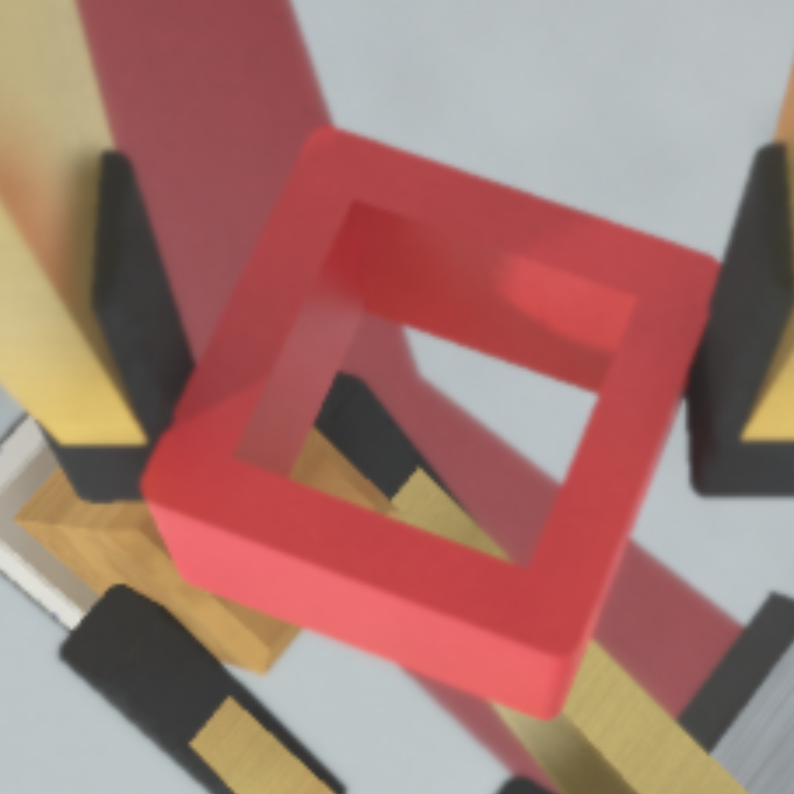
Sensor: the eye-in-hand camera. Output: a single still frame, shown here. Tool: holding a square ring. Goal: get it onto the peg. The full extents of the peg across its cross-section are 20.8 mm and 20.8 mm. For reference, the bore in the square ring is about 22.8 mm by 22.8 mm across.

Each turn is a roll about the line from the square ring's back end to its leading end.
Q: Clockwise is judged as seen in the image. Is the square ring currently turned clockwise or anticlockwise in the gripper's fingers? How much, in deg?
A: clockwise, 22°
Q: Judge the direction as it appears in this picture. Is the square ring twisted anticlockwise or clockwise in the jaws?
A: clockwise
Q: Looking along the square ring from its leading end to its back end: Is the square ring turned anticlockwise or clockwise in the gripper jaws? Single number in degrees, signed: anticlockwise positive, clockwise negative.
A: 22
